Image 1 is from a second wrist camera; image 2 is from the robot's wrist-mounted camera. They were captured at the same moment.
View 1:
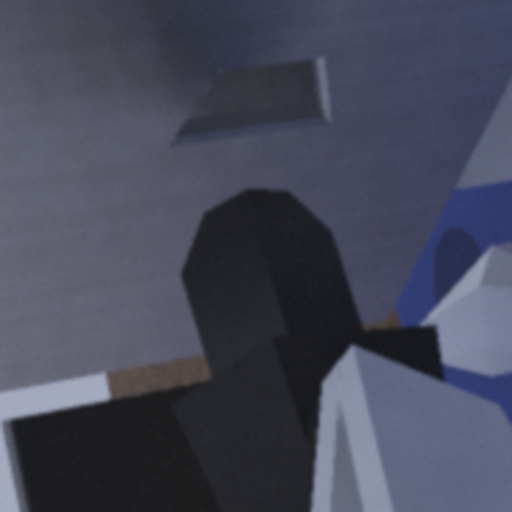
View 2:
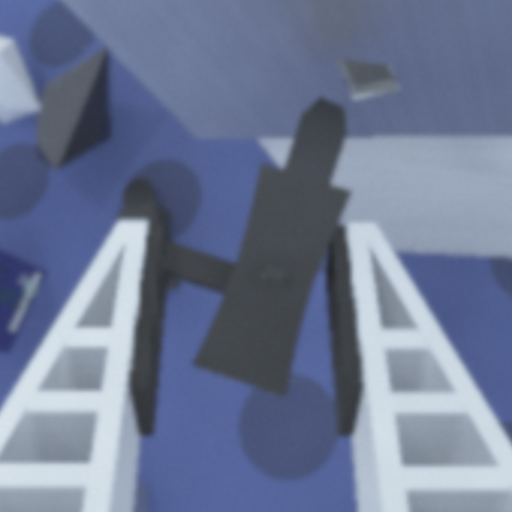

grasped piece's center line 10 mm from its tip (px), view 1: (300, 355)
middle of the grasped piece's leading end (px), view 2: (331, 108)
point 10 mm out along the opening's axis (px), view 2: (358, 156)
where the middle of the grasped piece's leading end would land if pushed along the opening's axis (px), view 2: (335, 75)
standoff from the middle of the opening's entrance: 4.3 mm
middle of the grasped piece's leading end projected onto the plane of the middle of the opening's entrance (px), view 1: (230, 142)
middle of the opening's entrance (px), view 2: (368, 79)
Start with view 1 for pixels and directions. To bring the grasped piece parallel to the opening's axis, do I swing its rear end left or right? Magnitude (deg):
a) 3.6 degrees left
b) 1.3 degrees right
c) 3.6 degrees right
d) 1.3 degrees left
c
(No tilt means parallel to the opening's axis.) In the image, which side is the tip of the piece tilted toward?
Right
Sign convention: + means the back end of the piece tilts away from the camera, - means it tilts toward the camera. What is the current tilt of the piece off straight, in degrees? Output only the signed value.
+10.3
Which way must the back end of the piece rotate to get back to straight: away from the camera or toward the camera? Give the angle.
Toward the camera, 10.3°
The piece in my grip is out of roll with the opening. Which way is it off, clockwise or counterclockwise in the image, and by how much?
Clockwise, by 20.0°.
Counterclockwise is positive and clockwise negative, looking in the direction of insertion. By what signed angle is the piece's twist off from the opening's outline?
-20.0°
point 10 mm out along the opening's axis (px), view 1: (317, 240)
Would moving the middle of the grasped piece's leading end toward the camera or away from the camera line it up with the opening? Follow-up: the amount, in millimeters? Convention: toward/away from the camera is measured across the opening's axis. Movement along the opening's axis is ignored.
toward, 2.9 mm
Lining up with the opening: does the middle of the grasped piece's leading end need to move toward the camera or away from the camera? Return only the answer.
toward
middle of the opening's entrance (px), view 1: (261, 100)
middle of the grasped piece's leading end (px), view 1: (252, 201)
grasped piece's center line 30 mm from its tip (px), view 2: (251, 349)
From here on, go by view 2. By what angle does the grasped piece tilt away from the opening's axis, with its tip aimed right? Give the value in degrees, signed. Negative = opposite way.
10.2
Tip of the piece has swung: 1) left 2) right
2
